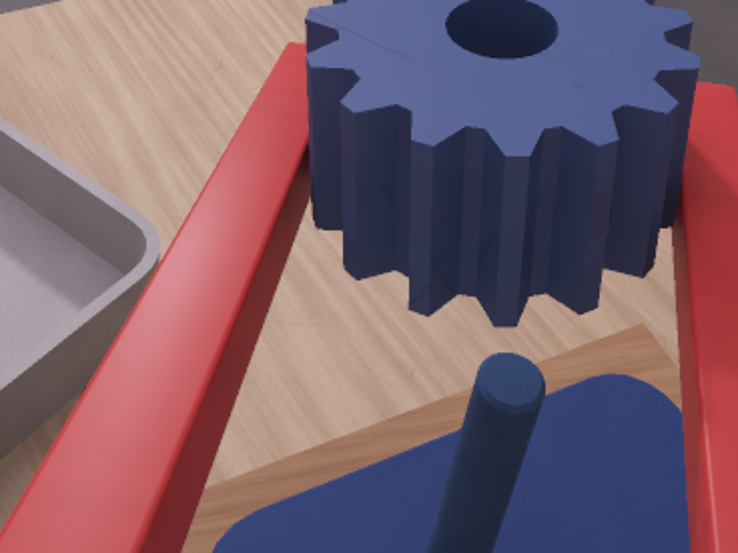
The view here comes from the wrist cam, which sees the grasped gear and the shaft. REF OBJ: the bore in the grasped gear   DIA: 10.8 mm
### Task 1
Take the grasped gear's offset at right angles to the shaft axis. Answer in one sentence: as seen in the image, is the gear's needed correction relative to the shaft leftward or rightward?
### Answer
Its needed correction is rightward.
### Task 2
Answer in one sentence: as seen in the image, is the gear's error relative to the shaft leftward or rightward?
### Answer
Its error is leftward.
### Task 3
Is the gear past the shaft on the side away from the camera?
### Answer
No
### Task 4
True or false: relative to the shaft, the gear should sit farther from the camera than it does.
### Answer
True
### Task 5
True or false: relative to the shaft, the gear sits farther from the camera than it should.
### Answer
False
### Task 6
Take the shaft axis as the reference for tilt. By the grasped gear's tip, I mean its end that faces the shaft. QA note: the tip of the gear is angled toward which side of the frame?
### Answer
Right
